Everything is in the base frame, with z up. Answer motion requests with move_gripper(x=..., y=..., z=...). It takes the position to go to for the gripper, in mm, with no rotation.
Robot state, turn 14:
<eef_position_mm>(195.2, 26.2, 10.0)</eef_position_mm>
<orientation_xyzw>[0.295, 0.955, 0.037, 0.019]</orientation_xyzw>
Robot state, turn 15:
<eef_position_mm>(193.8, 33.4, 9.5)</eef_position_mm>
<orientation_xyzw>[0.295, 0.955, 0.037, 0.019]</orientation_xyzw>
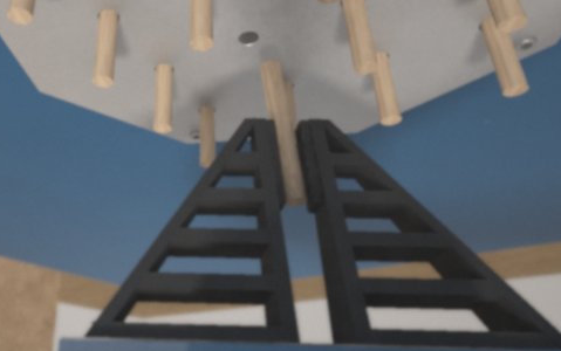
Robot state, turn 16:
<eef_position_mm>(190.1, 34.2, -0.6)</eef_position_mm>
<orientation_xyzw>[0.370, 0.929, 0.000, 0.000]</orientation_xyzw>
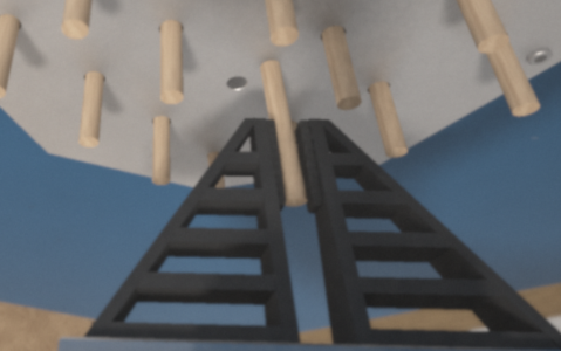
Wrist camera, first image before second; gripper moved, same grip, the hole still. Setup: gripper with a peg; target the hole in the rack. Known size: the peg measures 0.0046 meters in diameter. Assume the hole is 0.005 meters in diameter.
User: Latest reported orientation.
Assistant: [0.370, 0.929, 0.000, 0.000]

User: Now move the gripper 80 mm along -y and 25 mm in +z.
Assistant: move_gripper(x=190.1, y=-45.8, z=24.4)
